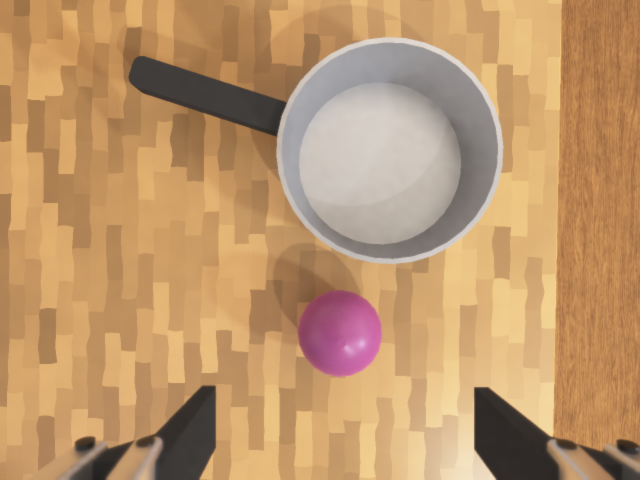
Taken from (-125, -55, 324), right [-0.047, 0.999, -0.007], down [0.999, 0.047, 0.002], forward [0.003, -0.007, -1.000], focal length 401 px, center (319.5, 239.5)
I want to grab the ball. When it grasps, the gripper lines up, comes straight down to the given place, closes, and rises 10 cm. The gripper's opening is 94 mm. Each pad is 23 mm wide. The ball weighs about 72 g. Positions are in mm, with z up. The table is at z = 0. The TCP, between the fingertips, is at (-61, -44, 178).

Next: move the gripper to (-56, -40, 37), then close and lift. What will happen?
It's held firmly, and lifts cleanly.

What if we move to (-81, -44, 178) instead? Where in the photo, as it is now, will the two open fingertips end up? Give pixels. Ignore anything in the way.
(218, 360) and (476, 361)

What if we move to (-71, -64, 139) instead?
(194, 356) and (398, 356)

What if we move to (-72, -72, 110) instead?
(198, 336) and (374, 337)
